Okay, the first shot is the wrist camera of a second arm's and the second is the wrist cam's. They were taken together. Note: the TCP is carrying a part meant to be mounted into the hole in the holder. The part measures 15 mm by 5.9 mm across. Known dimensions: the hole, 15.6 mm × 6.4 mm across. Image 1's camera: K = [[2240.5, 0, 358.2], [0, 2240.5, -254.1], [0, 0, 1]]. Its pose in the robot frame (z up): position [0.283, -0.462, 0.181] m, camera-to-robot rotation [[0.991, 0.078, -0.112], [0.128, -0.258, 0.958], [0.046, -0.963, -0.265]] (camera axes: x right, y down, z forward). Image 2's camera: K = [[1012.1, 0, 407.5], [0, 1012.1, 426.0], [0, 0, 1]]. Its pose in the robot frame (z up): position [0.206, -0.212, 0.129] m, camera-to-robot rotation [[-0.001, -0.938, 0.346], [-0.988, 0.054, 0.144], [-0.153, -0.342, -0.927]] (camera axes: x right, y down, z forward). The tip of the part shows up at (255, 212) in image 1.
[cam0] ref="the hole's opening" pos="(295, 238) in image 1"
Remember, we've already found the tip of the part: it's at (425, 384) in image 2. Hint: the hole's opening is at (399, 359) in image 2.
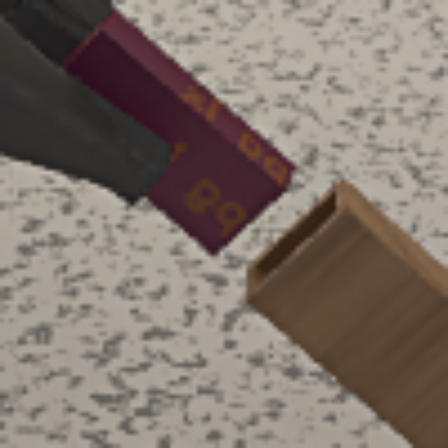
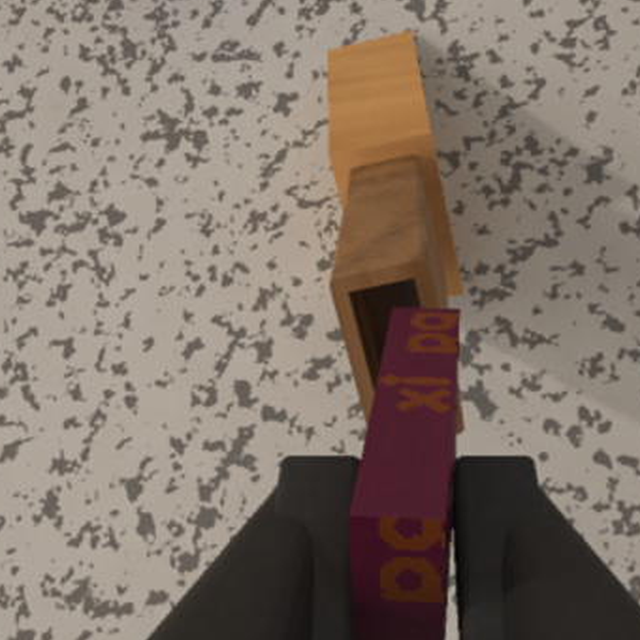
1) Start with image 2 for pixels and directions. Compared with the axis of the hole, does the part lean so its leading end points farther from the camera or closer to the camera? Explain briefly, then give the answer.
If it were straight, the part would be seen about 24° from end-on
It's seen about 28° from end-on
Its rear end leans 28 - 24 = 4° farther from the camera, so its leading end points closer to the camera
=> closer
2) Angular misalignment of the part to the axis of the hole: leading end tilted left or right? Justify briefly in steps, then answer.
Leading end at (425, 384)
30 mm back along its center line: (399, 599)
If it were straight, that would be at (437, 576)
The difference has a component of 38.5 px left
At about 15.39 px/mm, that's 38.5 / 15.39 = 2.5 mm
Its rear end leans asin(2.5 / 30) = 5° that way, so its leading end points right
=> right
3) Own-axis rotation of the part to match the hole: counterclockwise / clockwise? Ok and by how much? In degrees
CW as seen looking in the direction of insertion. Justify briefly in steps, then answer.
Across its leading end, its midline runs from (393, 383) to (458, 385)
Matched to the hole, that would run from (394, 389) to (457, 379)
So it's rolled about 12° clockwise
=> counterclockwise, 12 deg
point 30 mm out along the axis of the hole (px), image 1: (128, 91)
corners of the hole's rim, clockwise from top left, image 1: (254, 265), (336, 188), (337, 211), (253, 289)
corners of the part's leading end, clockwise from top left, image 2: (392, 307), (460, 309), (456, 455), (394, 453)
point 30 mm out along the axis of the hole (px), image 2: (400, 524)
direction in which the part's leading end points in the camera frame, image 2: [0.07, -0.51, 0.86]
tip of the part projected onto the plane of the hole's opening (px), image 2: (423, 353)
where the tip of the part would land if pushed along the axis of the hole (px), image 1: (295, 247)
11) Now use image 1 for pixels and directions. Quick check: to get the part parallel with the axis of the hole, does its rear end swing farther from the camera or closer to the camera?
closer
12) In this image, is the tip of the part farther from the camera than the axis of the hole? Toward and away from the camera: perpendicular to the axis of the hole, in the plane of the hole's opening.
no
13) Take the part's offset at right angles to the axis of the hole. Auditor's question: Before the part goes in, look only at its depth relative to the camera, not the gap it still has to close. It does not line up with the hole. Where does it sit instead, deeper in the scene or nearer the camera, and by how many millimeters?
Nearer the camera, 2.3 mm
